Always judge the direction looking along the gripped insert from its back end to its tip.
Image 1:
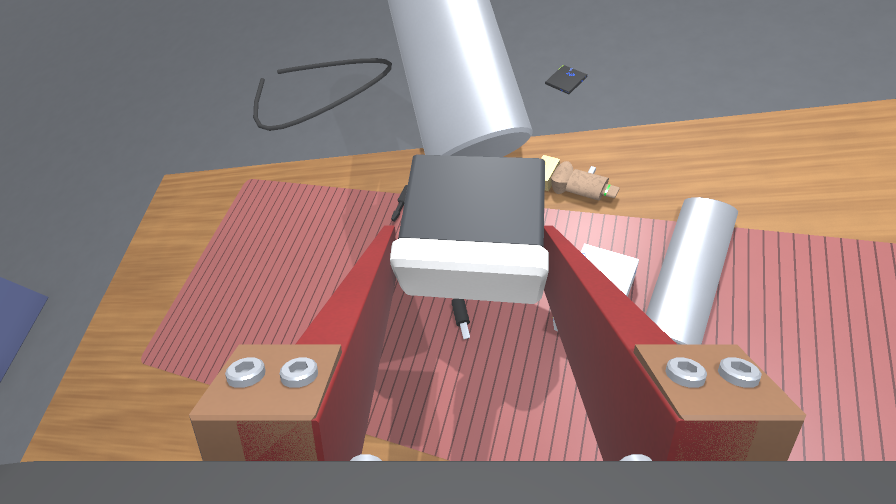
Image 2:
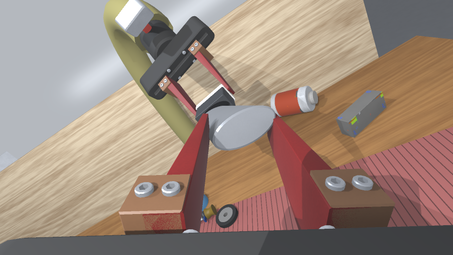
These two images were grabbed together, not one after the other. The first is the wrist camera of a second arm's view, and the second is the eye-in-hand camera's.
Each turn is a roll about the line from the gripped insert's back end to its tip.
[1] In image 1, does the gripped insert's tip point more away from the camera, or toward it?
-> Toward
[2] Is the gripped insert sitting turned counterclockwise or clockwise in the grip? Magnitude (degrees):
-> Counterclockwise, 25°
